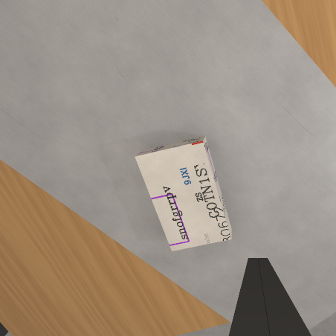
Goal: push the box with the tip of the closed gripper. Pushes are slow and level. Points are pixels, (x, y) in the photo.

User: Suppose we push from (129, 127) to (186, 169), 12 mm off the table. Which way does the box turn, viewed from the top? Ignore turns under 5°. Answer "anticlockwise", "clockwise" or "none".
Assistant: clockwise

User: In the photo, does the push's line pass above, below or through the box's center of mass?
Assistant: Above it

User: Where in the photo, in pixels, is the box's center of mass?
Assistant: (187, 196)
